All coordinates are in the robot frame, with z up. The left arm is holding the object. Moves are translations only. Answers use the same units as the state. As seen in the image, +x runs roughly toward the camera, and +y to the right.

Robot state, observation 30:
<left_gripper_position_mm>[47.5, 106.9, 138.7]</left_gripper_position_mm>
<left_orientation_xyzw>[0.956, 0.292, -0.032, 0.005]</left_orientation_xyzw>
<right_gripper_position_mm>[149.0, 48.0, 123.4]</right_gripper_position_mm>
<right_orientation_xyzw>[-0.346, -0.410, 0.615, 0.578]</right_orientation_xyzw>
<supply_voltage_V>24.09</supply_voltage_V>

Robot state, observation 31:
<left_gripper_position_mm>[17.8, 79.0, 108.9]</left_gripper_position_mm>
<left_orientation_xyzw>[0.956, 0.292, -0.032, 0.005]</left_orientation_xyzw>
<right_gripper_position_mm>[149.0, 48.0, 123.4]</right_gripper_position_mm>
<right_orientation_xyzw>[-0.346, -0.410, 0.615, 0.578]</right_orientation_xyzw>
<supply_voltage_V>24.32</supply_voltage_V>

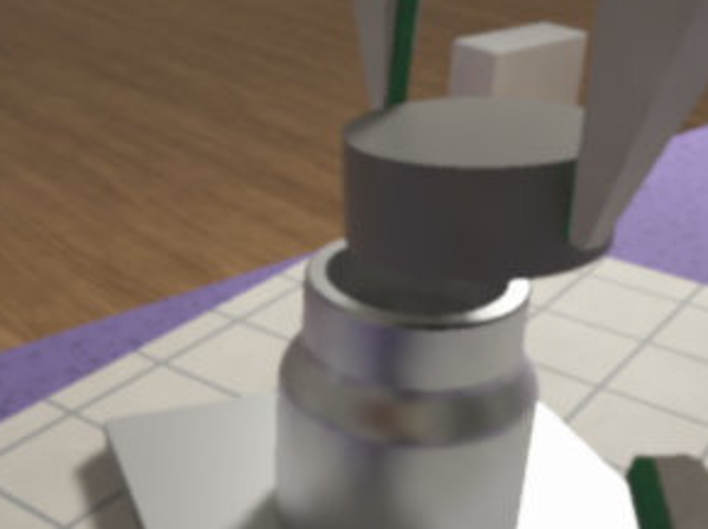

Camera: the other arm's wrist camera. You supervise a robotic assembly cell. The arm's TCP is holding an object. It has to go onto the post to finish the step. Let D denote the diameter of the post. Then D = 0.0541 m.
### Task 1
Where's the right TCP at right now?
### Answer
[149.0, 48.0, 123.4]
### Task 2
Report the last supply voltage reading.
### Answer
24.32 V
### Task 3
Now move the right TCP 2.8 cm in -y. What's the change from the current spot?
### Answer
[0.0, -28.0, 0.0]
